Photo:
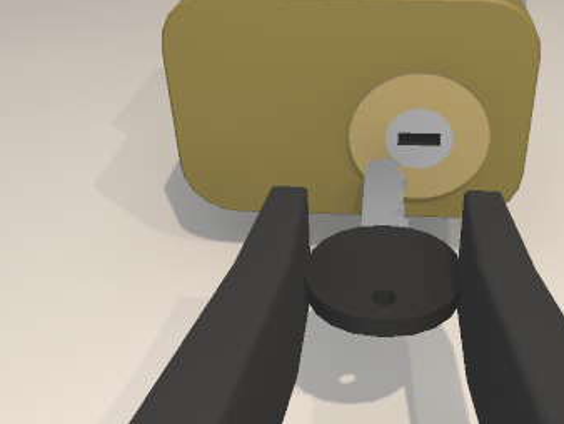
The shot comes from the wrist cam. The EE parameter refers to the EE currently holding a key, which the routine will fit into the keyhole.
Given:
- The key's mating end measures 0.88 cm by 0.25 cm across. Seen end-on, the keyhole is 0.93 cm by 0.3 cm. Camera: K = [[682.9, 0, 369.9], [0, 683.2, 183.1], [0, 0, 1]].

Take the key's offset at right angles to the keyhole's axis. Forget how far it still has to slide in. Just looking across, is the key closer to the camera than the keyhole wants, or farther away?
farther away

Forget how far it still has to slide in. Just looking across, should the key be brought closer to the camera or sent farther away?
closer

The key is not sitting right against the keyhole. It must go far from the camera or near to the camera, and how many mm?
Near to the camera, by 6 mm.

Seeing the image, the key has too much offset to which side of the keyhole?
The left

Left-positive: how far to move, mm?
-7 mm

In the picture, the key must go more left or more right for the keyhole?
More right

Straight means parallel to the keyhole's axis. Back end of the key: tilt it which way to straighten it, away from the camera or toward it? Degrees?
Away from the camera, 3°
